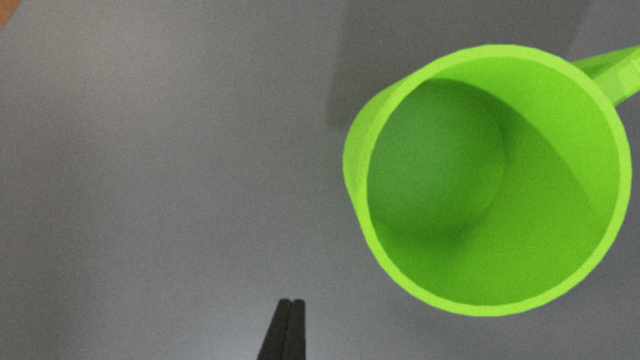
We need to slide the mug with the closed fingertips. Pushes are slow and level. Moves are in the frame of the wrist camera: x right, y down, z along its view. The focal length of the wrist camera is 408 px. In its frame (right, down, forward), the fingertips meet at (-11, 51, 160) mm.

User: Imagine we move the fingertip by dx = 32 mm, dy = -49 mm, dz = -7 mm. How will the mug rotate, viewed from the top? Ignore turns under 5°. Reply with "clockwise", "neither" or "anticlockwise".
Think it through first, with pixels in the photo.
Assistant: The push goes from (292, 310) to (377, 184).
In the photo, it goes mostly up.
The center of mass is at (456, 161). Projected to the push's height, it's at (481, 168).
The push's line passes left of the center of mass.
Pushing up, left of the center of mass, turns it clockwise.
Answer: clockwise

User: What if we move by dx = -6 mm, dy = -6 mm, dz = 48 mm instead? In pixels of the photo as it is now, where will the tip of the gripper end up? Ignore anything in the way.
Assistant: (287, 269)
